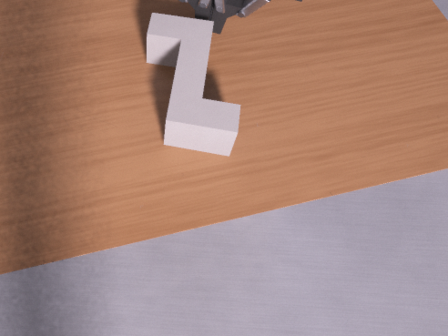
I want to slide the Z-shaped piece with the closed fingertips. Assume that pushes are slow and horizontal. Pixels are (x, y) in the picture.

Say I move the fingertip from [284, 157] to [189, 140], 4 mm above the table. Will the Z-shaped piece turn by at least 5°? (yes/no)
yes
